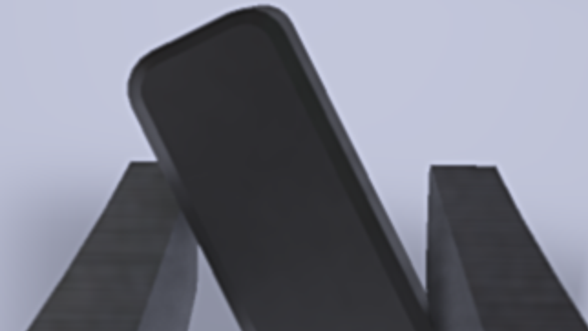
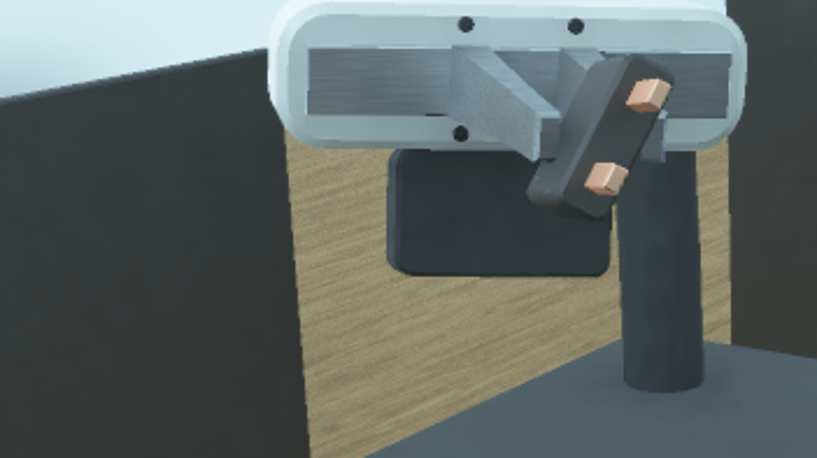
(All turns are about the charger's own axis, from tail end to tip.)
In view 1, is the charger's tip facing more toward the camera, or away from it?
Away
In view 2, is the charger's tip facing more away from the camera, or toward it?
Toward
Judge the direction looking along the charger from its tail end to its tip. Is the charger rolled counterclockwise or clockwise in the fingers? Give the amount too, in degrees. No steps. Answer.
Counterclockwise, 27.0°
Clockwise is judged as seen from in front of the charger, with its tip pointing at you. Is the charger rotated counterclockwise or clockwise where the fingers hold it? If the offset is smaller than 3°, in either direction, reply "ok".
Clockwise
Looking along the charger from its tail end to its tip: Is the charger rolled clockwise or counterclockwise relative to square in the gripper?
Counterclockwise
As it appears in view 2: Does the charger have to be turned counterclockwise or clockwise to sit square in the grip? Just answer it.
Counterclockwise
